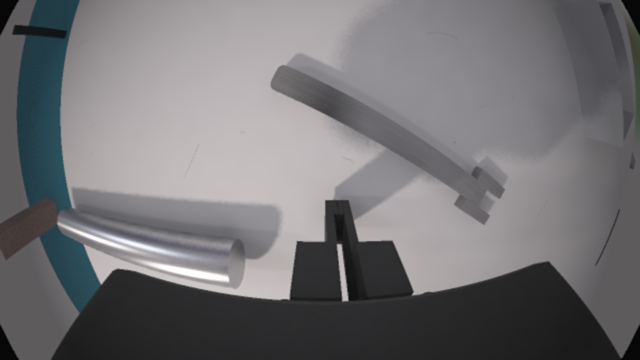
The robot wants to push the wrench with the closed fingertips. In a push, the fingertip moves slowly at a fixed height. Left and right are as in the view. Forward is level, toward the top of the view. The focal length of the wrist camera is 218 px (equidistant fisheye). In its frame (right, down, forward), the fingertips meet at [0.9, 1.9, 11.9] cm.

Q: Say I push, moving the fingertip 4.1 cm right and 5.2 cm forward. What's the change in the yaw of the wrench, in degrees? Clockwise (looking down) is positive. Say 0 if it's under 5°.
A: 23

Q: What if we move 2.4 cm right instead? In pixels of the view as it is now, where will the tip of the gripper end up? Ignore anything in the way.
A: [378, 214]
